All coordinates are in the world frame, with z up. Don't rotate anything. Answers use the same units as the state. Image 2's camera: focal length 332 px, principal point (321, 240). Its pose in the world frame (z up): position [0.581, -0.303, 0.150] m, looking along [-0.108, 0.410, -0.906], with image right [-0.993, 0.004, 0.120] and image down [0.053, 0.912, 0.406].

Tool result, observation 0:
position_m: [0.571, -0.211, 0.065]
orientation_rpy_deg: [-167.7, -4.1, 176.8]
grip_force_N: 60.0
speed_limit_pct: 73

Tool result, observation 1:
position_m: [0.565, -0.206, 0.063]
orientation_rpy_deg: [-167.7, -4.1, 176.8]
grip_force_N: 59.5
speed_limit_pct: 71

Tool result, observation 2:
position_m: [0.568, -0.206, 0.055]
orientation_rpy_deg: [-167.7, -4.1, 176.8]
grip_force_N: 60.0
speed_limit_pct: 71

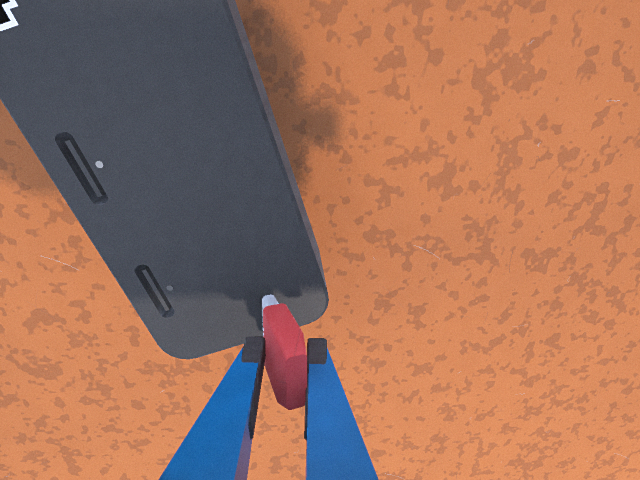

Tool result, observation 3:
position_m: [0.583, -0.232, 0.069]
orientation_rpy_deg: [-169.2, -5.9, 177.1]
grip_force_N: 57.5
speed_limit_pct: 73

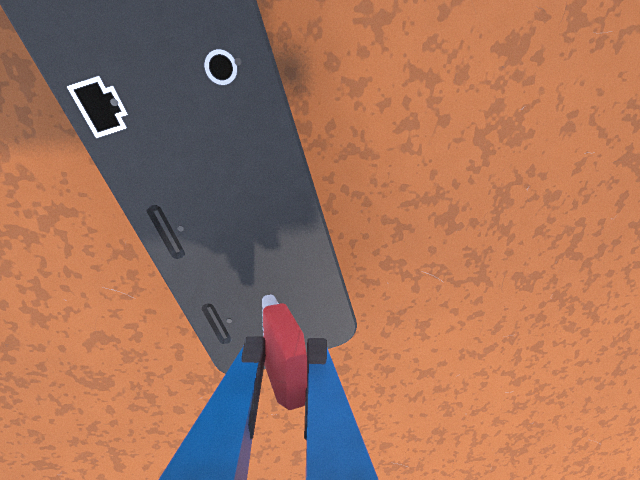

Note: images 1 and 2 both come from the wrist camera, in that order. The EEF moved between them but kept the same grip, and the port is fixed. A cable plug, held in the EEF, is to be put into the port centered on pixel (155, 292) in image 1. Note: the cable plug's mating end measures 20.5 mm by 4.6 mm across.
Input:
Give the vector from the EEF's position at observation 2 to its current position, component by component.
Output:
[0.015, -0.026, 0.014]
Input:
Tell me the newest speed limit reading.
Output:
73%
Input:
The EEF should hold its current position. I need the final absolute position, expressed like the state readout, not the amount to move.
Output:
[0.583, -0.232, 0.069]
